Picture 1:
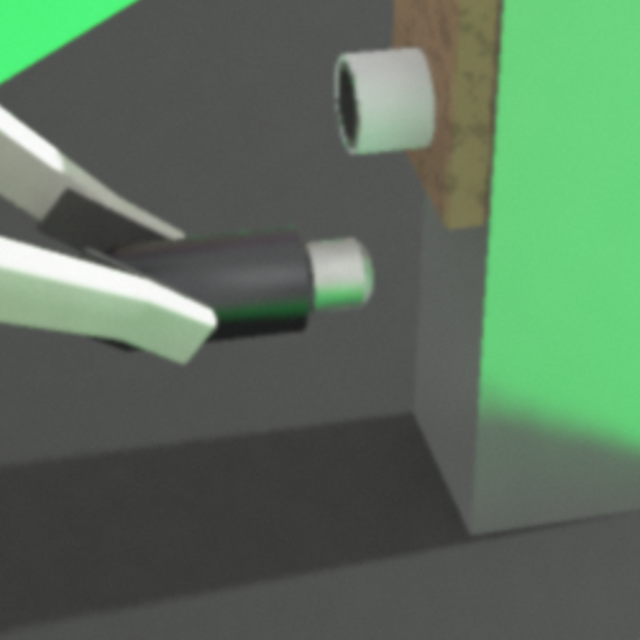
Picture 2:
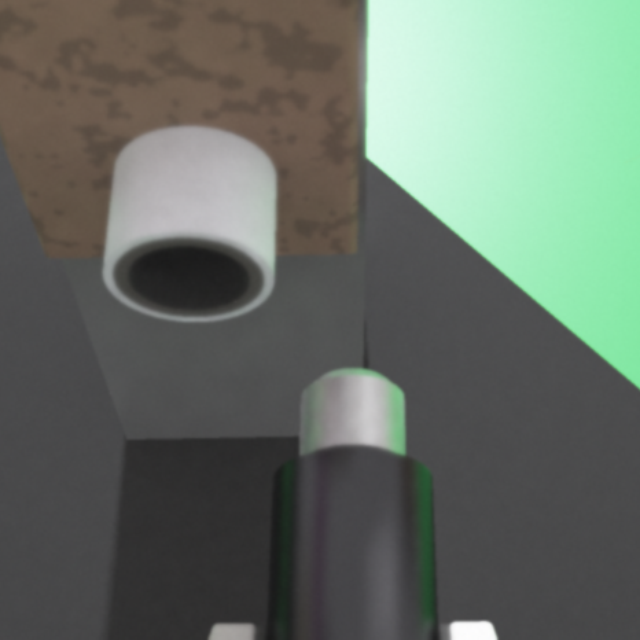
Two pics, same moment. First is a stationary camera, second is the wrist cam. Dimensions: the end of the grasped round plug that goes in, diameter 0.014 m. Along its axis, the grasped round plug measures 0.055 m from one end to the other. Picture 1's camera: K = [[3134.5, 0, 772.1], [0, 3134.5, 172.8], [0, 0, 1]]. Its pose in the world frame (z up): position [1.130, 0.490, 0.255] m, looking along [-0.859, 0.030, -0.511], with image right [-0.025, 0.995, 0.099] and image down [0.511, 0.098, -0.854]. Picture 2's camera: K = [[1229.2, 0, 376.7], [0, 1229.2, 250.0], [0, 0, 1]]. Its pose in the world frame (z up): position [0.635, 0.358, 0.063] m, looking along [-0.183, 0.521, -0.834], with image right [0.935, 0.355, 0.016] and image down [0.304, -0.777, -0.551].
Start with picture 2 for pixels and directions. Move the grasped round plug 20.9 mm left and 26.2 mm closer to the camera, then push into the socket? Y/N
Yes. It's already straight, so go ahead.
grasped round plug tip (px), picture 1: (366, 271)
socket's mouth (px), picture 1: (347, 104)
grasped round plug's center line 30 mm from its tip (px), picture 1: (216, 288)
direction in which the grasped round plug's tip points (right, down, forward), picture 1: [0.94, -0.10, 0.34]
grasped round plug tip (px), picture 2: (352, 385)
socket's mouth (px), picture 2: (189, 279)
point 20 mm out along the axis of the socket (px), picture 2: (178, 434)
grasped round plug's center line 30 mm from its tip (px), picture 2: (352, 602)
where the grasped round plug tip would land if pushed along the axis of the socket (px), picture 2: (352, 383)
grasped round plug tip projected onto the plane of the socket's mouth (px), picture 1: (367, 271)
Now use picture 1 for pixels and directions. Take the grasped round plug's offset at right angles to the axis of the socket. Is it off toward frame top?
No
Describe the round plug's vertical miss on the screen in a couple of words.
Too far down
